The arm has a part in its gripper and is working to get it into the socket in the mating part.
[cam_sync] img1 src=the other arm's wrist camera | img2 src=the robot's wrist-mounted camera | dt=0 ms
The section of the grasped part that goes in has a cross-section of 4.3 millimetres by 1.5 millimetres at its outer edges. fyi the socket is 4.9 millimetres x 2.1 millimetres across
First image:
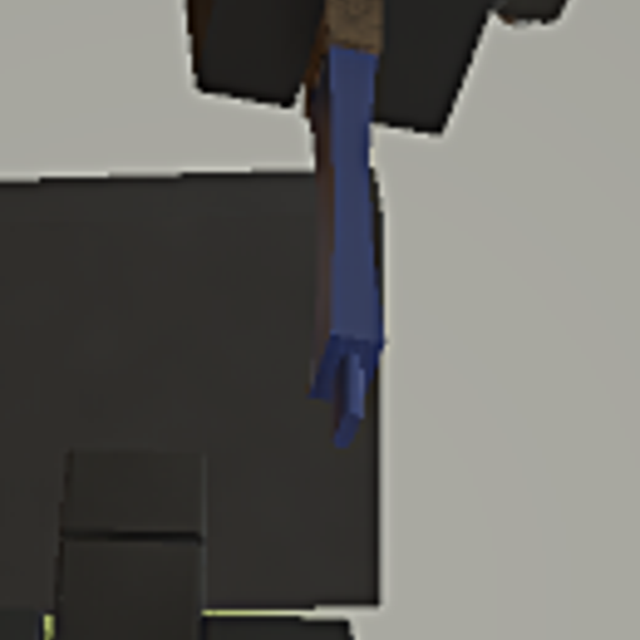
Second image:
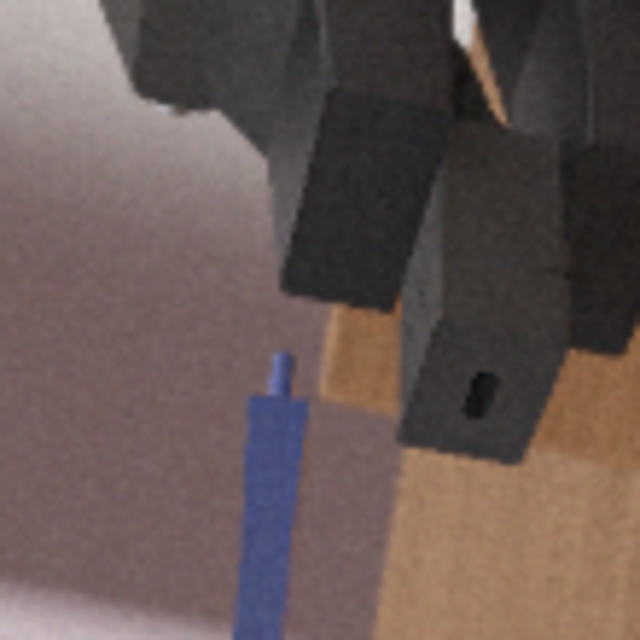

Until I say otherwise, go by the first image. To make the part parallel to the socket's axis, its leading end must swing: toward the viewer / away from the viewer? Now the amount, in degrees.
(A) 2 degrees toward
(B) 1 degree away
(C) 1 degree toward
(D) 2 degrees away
D

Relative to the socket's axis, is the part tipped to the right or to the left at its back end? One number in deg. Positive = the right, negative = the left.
0

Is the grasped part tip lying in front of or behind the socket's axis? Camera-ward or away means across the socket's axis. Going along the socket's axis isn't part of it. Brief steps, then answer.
The first image: leading end at [346, 430], socket at [139, 504]
The second image: leading end at [284, 371], socket at [480, 395]
Let g be the gap along the axis, d the offset away from the first image's camera, and s the offset to the right in the first image
s ≈ 15.5 mm
In the first image it looks 6.5 mm out along the axis: 0.81 g - 0.58 d + 0.04 s = 6.5
In the second image it looks -2.0 mm out along the axis: 0.69 g + 0.7 d - 0.21 s = -2.0
Solving: g = 5.0 mm, d = -3.1 mm
Answer: in front

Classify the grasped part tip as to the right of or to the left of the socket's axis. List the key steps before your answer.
Leading end at [346, 430], socket at [139, 504]
Gap along the axis ≈ 4.9 mm
Pushed straight in, it lands at [347, 483]
Its miss has a component of 208.2 px to the right
Scale that way ≈ 13.44 px/mm
Offset = 208.2 / 13.44 = 15.5 mm
Answer: right
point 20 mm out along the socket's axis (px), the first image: [151, 305]
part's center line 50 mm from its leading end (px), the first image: [341, 16]
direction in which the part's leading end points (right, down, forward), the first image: [-0.04, 0.82, -0.57]
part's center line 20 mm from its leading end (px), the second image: [263, 591]
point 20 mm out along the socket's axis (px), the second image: [481, 598]
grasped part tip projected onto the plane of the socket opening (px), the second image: [287, 324]
